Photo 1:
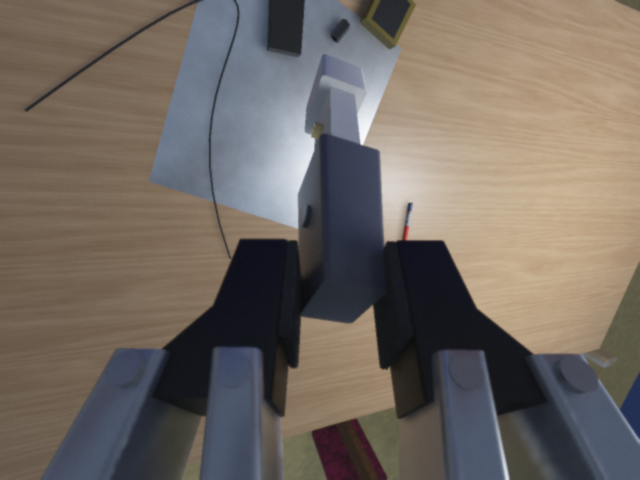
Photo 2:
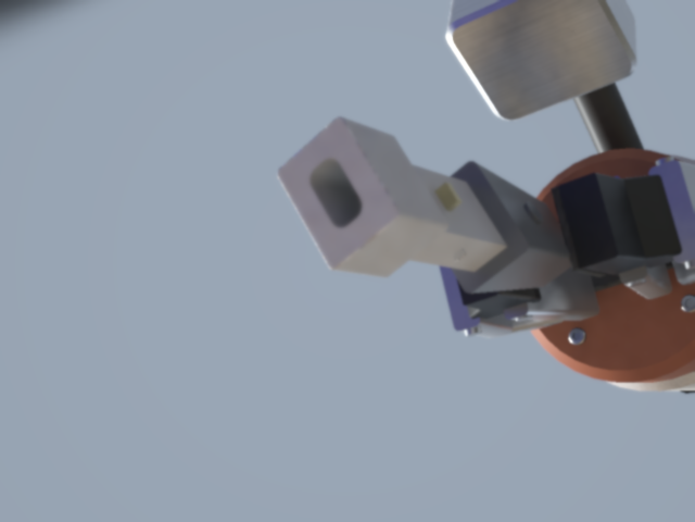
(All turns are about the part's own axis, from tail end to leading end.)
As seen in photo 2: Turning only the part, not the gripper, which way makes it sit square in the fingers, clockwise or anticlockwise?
Clockwise
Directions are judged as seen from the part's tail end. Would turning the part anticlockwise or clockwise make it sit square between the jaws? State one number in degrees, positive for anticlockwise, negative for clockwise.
19
